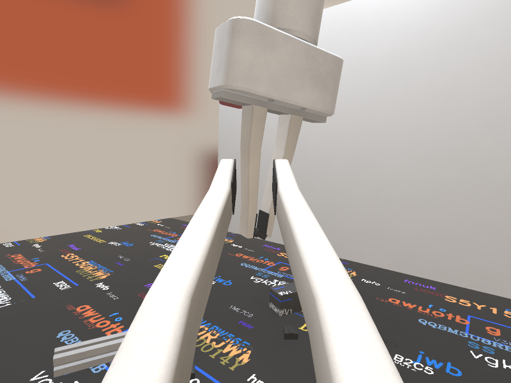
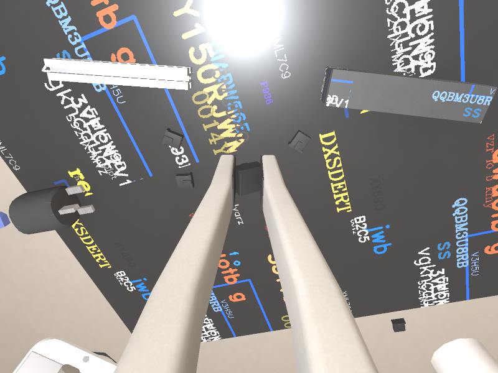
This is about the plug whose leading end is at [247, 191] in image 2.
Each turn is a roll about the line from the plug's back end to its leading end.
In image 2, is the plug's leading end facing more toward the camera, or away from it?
Away
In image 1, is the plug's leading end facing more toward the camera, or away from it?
Toward
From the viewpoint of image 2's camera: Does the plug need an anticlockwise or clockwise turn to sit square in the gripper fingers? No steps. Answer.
Clockwise
